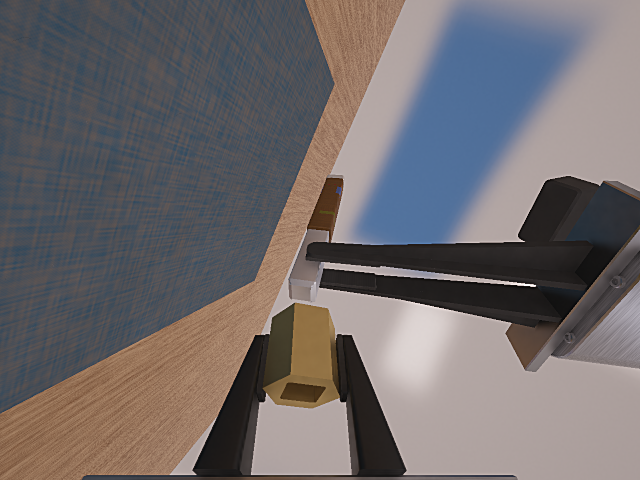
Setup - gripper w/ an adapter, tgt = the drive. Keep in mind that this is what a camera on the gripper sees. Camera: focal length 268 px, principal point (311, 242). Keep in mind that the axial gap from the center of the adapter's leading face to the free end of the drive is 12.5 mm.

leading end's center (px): (304, 322)
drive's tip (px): (301, 293)
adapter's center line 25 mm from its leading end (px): (302, 384)
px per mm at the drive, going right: 2.2
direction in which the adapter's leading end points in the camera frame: [0.00, -0.62, 0.79]
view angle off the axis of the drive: 46°
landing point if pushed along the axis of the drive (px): (309, 300)
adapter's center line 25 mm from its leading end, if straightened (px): (288, 380)

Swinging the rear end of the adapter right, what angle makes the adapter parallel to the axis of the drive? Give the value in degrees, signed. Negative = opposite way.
-12

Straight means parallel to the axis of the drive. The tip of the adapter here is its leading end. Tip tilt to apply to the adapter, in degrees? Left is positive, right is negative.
-12°

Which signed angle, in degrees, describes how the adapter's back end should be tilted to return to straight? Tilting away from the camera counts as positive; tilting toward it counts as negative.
-2°

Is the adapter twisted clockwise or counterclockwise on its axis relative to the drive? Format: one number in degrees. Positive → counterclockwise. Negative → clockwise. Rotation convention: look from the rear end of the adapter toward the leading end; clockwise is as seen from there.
-16

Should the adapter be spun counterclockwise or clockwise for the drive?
Counterclockwise

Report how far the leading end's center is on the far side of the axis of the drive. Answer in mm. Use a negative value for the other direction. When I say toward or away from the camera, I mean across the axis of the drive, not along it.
2.7

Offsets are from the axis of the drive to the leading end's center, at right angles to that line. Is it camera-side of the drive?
No.

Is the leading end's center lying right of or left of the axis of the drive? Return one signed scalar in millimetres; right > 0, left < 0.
4.6

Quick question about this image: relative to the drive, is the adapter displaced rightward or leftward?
It's displaced rightward.
